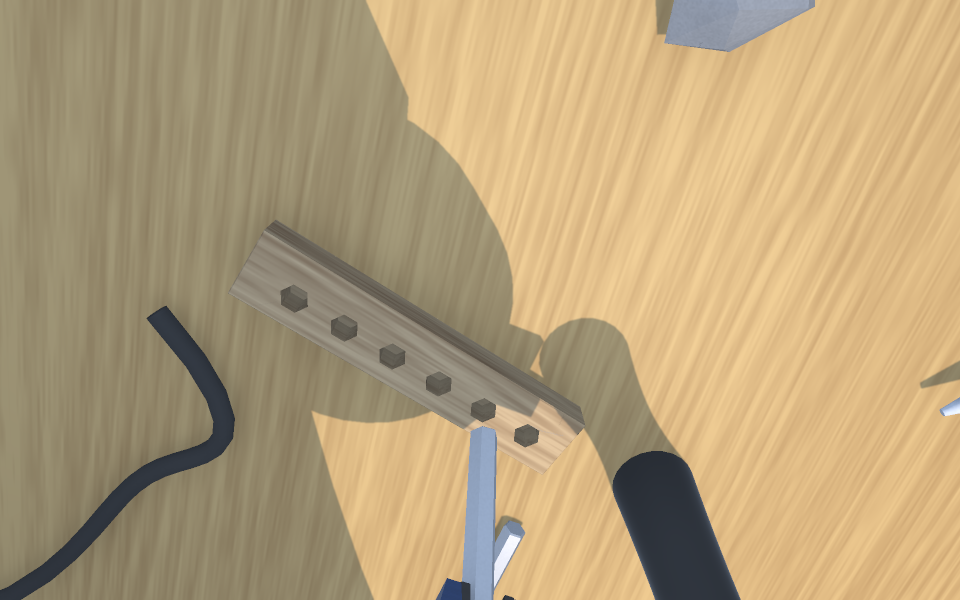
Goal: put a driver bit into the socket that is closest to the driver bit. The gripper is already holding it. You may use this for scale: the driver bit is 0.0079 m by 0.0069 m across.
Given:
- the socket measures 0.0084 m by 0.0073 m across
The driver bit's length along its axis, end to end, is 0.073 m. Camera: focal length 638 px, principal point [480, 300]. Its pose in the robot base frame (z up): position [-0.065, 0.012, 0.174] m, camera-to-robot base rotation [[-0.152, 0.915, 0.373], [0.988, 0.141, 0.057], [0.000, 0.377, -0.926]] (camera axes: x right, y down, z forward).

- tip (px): [483, 433]
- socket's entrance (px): [483, 410]
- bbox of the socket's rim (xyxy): [470, 398, 496, 421]
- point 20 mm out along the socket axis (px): [483, 450]
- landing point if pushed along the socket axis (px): [483, 410]
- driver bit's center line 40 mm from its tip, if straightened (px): [484, 536]
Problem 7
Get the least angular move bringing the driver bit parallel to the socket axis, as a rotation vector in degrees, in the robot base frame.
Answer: [1, -21, 0]
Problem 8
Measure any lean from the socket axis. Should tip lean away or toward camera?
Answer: away
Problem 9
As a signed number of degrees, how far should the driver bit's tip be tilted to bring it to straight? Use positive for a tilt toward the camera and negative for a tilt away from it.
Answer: -21.1°
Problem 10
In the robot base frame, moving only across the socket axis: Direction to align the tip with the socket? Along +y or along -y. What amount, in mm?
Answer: -y, 0.1 mm
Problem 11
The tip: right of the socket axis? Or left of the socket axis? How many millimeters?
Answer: right, 0.1 mm
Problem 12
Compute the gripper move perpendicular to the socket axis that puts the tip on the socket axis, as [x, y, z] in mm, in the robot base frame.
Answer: [0.1, -0.1, 0.0]
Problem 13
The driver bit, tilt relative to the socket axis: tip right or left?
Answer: right
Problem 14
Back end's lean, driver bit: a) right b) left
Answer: b
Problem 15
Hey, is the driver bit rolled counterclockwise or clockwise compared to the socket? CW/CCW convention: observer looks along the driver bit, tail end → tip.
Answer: counterclockwise
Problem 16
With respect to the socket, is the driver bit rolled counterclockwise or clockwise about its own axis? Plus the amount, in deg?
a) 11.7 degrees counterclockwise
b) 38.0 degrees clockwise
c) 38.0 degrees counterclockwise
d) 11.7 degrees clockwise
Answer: a
